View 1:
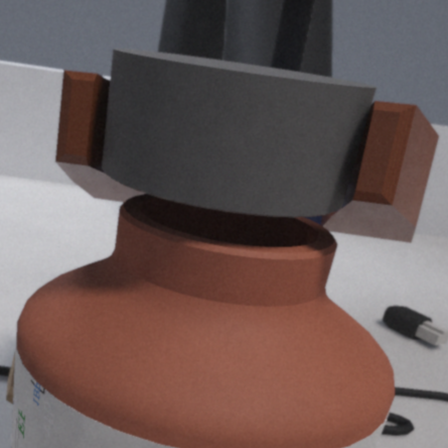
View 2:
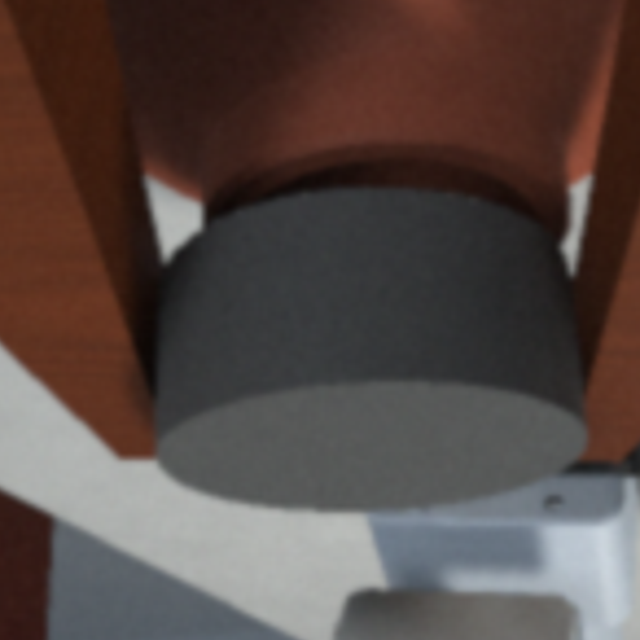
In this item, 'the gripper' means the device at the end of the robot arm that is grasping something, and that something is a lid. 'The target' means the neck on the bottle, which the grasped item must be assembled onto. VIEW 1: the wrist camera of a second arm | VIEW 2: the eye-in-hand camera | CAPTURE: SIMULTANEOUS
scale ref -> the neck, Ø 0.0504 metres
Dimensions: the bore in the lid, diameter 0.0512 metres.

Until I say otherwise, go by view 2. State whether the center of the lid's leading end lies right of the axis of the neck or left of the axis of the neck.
Left
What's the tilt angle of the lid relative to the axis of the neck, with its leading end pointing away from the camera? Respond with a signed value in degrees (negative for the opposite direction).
-1
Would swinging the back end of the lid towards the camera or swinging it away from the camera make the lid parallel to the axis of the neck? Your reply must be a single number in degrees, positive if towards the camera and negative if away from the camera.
1
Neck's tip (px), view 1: (228, 218)
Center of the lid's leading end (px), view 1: (221, 182)
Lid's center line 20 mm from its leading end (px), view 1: (239, 85)
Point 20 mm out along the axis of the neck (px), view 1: (246, 125)
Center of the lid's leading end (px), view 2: (366, 290)
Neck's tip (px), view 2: (388, 241)
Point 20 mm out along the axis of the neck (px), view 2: (394, 377)
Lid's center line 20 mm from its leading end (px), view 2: (372, 432)
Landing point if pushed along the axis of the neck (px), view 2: (364, 240)
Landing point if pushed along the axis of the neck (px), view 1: (214, 215)
